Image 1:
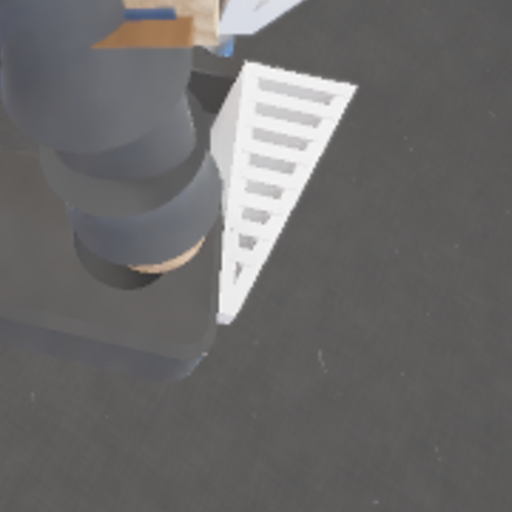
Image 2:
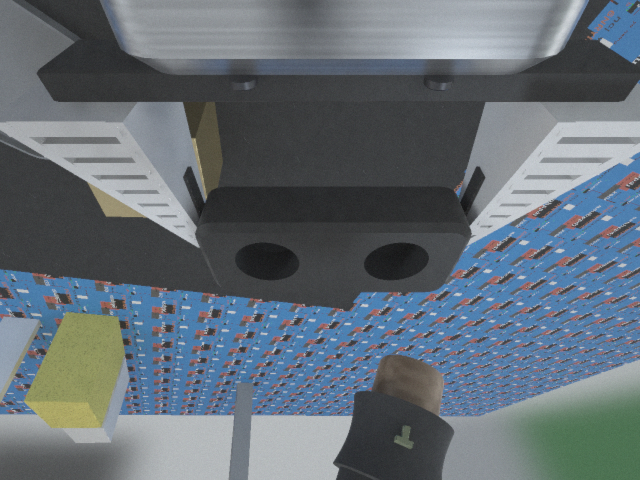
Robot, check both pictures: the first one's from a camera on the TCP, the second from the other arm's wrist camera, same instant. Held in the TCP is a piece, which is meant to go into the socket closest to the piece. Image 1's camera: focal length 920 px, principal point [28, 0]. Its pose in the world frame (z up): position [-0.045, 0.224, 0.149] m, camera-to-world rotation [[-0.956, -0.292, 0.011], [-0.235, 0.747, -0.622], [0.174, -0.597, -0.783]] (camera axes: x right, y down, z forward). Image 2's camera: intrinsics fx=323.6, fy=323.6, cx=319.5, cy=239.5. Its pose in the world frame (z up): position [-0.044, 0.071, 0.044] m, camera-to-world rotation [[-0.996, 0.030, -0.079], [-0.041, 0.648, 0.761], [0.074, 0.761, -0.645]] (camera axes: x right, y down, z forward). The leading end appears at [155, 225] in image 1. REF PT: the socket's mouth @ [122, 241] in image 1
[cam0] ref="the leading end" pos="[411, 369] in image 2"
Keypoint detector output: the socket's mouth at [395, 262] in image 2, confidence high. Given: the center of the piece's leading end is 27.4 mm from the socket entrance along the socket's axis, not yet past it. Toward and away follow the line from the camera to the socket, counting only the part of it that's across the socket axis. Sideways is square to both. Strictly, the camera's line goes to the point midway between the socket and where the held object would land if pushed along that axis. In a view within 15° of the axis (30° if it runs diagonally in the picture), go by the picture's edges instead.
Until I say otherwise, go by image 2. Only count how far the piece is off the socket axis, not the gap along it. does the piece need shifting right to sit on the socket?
yes
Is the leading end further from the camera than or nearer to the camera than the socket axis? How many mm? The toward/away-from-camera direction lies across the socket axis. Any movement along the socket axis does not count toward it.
9.1 mm further
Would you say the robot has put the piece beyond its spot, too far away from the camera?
Yes
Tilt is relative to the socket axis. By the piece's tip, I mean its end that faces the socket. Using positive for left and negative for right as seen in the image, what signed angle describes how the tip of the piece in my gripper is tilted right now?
-21.6°
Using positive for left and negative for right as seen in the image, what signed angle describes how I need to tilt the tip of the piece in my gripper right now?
21.6°
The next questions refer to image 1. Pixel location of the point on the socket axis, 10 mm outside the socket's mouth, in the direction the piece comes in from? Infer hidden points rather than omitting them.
[133, 218]
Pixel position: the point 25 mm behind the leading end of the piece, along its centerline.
[123, 143]
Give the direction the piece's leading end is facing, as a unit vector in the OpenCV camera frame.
[0.28, 0.63, 0.72]
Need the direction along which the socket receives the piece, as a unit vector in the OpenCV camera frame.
[-0.10, 0.61, 0.78]
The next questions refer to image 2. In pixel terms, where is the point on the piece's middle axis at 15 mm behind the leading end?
[397, 431]
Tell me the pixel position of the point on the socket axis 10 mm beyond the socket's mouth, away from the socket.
[401, 292]
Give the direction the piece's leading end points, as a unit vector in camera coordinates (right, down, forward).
[0.38, -0.72, 0.58]
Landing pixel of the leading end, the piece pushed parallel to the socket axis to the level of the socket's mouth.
[395, 279]
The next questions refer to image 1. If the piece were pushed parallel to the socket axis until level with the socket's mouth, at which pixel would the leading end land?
[123, 289]
